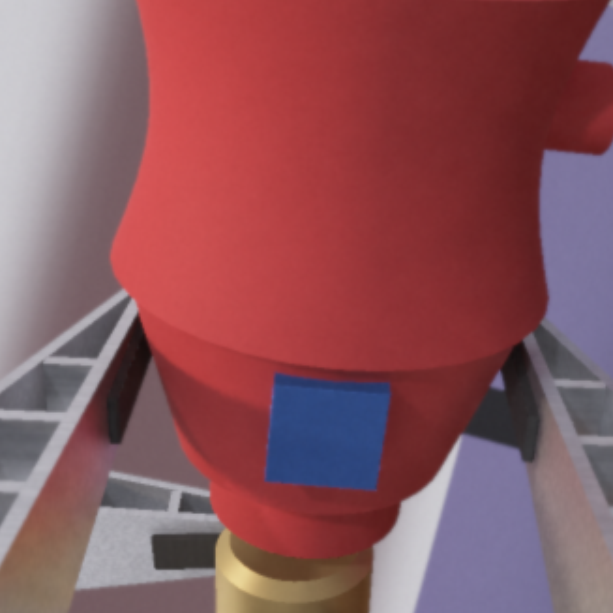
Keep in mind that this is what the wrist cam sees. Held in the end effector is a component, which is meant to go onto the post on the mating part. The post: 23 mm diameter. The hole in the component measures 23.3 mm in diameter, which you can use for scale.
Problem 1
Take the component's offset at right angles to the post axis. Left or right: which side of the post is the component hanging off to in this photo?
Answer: right

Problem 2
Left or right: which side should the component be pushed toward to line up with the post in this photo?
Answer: left

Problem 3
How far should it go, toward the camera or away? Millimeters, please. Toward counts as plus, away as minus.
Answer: +3 mm

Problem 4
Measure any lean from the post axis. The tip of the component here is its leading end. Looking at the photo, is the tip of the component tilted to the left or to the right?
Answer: To the left.
